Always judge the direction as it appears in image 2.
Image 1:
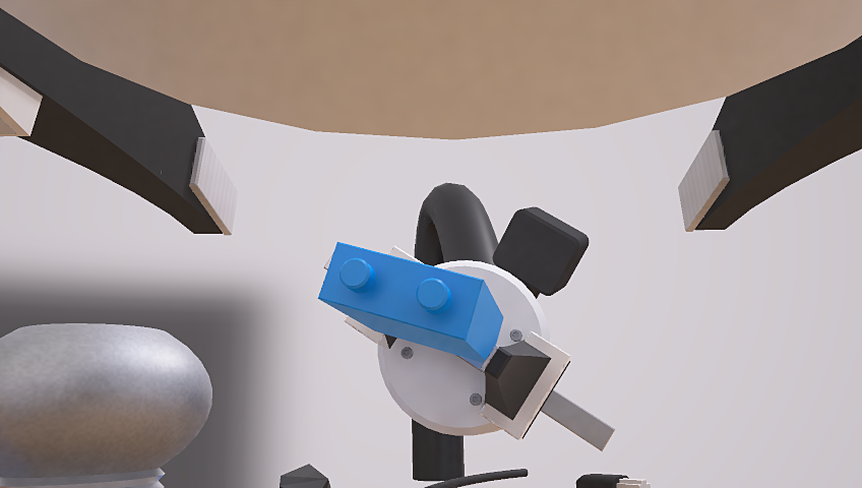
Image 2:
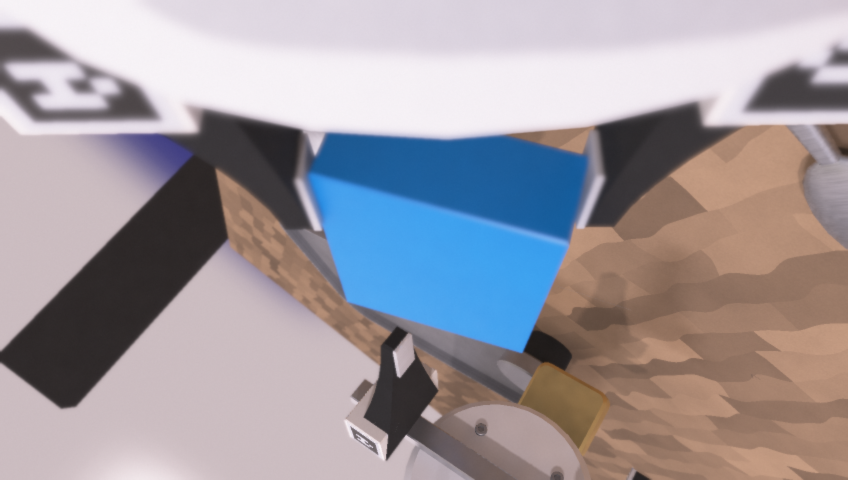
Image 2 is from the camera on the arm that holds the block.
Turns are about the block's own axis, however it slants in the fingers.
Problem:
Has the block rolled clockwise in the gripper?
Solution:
yes
